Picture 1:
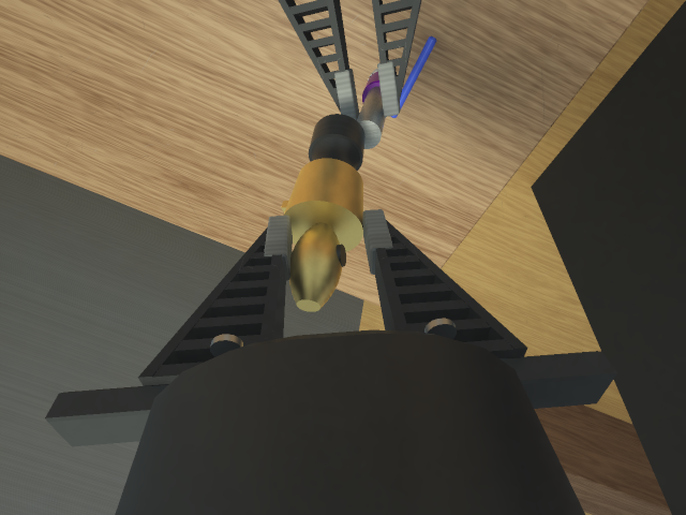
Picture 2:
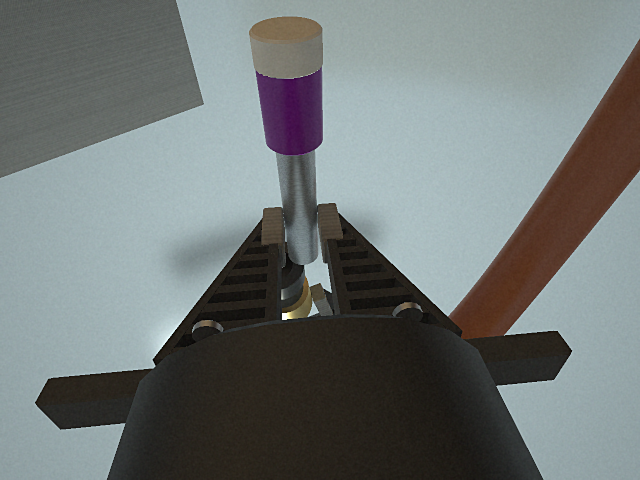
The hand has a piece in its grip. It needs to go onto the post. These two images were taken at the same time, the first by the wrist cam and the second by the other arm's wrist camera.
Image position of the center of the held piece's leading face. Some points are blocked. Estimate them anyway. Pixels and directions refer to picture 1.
[339, 136]

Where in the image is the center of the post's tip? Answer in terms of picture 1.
[366, 135]

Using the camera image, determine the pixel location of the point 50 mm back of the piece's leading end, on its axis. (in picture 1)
[321, 233]

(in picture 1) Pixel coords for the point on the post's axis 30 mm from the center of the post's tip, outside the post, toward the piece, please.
[356, 167]

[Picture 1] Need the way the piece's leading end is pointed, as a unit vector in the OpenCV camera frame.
[0.11, -0.80, 0.59]

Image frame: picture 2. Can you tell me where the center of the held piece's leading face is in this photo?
[277, 264]

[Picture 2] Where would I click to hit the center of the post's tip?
[303, 253]

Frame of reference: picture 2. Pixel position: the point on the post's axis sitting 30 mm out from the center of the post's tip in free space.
[306, 296]

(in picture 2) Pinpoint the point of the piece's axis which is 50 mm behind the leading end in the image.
[286, 302]

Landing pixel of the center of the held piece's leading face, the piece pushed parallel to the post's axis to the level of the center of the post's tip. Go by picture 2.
[276, 259]

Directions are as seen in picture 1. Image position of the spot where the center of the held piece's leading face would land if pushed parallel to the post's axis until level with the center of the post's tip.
[340, 134]

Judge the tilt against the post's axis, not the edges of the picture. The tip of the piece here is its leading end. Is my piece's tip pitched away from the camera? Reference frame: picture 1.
No.

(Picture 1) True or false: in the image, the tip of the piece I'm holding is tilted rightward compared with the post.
False

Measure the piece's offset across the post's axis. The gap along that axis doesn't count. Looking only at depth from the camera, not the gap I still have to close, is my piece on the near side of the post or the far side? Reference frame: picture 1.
It's on the far side.

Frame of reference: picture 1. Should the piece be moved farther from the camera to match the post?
No

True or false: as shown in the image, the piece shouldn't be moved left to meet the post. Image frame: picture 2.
True

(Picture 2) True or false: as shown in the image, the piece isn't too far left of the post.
False
